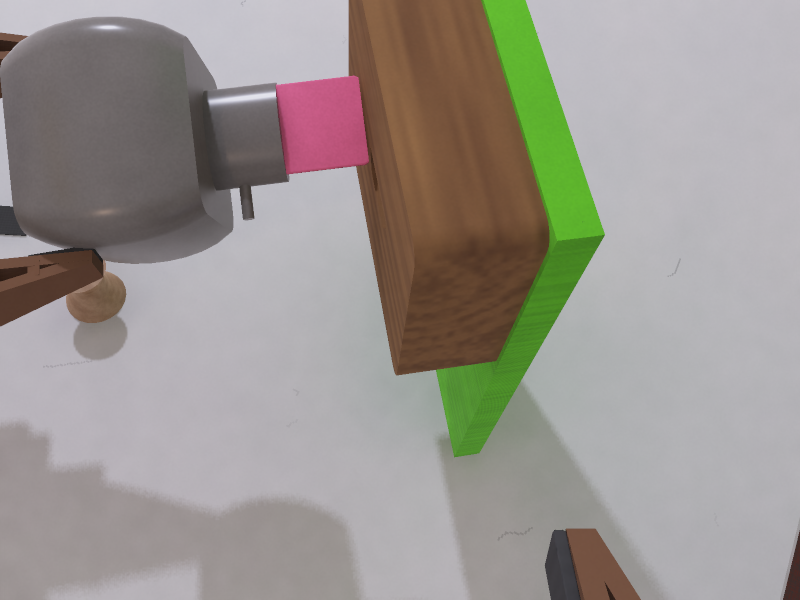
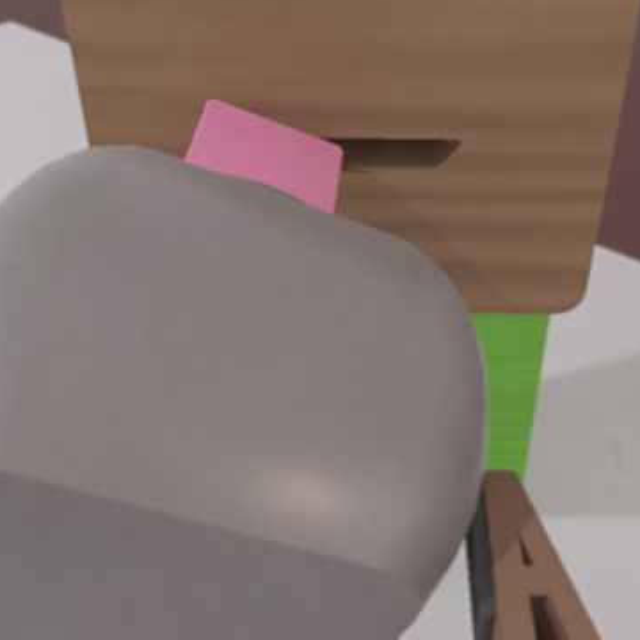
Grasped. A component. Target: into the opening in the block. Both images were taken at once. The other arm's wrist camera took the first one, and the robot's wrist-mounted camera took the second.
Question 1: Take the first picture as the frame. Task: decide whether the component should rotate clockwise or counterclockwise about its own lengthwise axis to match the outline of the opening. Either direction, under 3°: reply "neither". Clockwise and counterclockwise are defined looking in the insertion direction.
Counterclockwise
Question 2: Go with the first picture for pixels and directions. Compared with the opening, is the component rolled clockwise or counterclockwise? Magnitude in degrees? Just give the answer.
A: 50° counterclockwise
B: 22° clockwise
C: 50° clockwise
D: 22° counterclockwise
B
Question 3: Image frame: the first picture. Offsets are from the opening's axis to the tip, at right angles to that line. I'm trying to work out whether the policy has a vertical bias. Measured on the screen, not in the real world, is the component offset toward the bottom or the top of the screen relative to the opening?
Top
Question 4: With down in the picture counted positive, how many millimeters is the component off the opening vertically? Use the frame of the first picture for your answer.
-19.0 mm
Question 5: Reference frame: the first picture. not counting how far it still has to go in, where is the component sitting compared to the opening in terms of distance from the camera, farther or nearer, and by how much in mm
farther, 9.0 mm
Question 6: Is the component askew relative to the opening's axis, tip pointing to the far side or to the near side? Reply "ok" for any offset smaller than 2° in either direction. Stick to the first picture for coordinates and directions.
Near side
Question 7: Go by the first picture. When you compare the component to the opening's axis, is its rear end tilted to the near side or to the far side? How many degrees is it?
Far side, 6°
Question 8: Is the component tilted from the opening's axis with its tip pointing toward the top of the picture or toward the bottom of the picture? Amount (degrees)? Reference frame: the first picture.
Up, 1°
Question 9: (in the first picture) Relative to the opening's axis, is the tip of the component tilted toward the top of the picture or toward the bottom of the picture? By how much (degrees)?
Up, 1°
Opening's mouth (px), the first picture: [377, 192]
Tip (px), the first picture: [364, 122]
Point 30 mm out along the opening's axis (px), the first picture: [264, 205]
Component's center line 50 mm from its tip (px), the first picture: [181, 144]
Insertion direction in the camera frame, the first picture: [0.98, -0.13, 0.13]
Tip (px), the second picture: [272, 135]
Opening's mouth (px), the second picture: [388, 155]
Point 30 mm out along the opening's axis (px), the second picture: [391, 254]
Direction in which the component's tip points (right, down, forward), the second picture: [0.03, -0.63, 0.78]
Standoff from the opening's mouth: 0.6 mm
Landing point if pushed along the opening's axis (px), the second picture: [272, 134]
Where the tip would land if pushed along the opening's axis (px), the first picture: [366, 122]
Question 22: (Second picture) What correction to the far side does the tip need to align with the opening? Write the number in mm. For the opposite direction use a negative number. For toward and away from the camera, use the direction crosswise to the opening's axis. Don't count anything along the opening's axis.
+2.2
